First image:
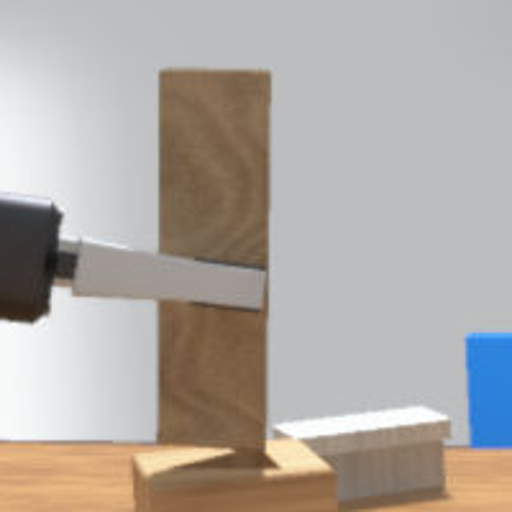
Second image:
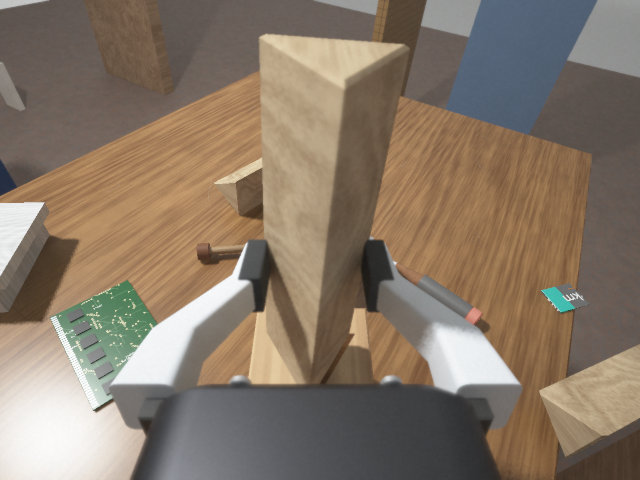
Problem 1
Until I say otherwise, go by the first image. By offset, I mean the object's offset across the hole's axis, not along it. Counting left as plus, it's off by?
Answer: 5 mm
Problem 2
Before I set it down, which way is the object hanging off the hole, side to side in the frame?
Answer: Left
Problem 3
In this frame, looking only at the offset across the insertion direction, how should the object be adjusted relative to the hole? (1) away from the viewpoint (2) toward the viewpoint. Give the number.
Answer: 2
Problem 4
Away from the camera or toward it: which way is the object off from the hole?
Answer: away
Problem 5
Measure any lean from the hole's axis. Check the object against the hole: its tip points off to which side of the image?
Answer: Left
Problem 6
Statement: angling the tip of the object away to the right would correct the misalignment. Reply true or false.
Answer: true
